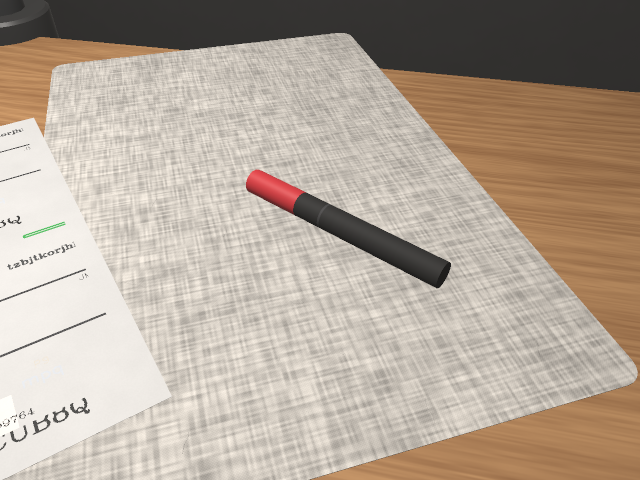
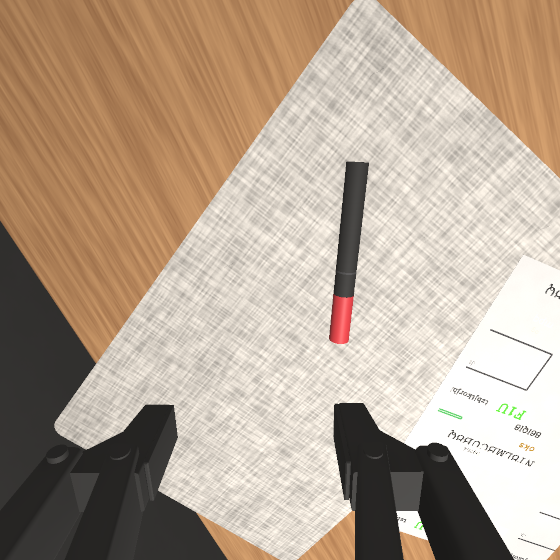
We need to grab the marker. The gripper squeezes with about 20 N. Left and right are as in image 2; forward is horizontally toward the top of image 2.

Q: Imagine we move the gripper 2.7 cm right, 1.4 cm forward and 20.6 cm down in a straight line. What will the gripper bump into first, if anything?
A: The marker
